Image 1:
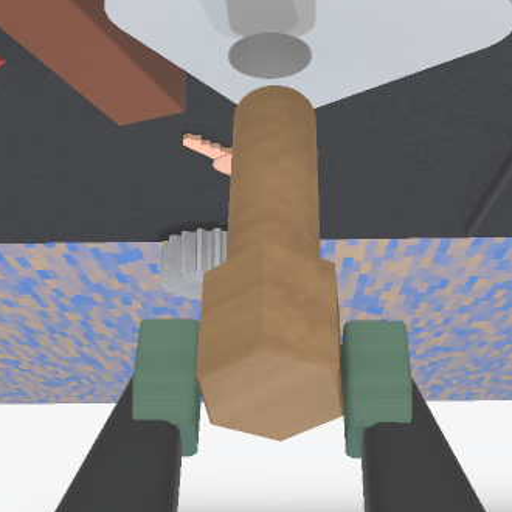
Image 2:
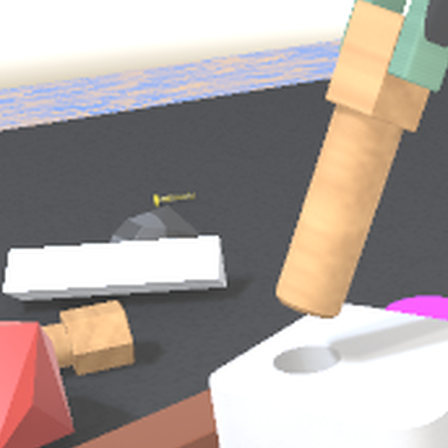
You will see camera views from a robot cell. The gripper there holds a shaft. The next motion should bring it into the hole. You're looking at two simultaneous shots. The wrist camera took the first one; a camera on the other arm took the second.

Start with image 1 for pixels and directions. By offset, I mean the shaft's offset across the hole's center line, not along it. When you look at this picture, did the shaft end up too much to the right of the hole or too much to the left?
right
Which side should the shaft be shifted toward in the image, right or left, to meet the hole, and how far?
Left, 1 mm
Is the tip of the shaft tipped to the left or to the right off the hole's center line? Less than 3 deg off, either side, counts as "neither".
neither
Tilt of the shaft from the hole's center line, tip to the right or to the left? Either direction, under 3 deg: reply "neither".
neither
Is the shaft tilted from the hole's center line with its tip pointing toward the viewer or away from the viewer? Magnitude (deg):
away, 26.0 deg
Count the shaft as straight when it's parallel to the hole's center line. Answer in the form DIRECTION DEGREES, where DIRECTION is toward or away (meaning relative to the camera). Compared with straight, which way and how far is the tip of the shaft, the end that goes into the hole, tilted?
away 26.0
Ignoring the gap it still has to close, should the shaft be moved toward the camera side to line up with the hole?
No
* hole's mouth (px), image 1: (269, 56)
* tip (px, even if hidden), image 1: (274, 117)
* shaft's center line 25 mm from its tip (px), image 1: (273, 201)
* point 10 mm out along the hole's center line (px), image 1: (270, 101)
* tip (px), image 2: (306, 307)
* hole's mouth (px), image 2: (307, 359)
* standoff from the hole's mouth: 14 mm
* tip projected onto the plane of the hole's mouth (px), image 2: (312, 360)
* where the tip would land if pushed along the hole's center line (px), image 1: (274, 53)
